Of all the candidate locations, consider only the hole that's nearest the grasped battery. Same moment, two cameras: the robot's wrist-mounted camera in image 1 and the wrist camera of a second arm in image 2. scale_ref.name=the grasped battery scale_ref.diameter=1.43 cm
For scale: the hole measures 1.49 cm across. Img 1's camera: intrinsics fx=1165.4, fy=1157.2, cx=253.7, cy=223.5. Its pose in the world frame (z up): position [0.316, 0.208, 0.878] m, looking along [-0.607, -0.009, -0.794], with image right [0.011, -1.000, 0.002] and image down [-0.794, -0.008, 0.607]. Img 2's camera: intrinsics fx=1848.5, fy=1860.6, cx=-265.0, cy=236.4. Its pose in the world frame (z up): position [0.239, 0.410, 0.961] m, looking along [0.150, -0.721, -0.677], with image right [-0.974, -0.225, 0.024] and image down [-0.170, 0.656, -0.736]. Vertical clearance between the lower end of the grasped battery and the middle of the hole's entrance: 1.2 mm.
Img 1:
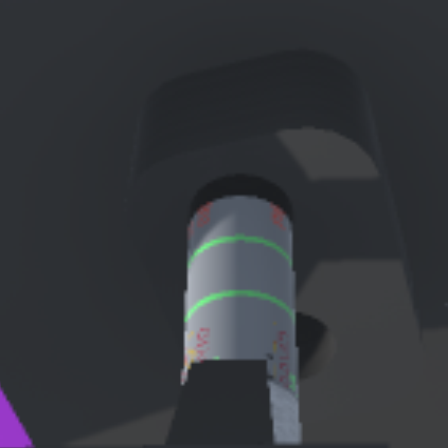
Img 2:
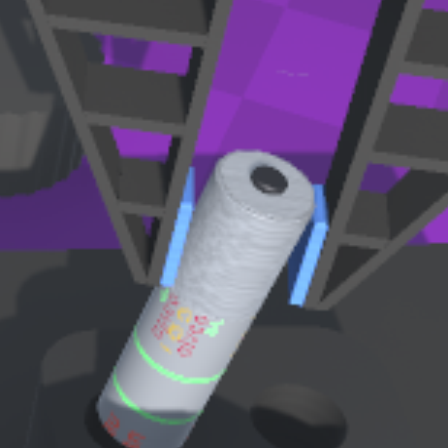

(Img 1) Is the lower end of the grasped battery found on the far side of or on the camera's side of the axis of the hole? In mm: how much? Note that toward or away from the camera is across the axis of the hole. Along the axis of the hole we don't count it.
1 mm to the far side
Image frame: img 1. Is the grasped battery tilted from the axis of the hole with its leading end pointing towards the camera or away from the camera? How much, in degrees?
10° towards
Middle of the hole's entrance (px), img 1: [241, 217]
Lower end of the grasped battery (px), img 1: [240, 229]
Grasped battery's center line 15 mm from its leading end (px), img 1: [240, 312]
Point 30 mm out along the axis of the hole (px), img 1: [239, 367]
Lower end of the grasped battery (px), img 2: [141, 419]
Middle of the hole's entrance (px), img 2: [132, 423]
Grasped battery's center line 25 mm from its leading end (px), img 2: [200, 309]
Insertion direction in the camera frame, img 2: [-0.02, 0.74, 0.68]
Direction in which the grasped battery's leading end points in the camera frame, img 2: [-0.19, 0.70, 0.69]
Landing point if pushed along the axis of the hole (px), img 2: [140, 425]
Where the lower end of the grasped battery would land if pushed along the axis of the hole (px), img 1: [240, 224]
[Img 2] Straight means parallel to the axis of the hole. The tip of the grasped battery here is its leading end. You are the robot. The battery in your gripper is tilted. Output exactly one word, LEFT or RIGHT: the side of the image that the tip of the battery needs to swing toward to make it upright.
RIGHT
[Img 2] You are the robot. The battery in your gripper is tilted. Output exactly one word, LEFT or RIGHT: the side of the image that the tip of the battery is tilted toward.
LEFT
